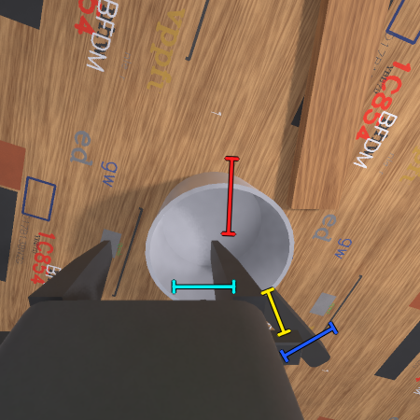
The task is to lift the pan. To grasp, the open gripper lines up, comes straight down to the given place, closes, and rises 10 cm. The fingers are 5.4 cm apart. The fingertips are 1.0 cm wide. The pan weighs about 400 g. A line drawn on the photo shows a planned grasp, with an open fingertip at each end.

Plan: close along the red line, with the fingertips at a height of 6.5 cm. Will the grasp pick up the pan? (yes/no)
no
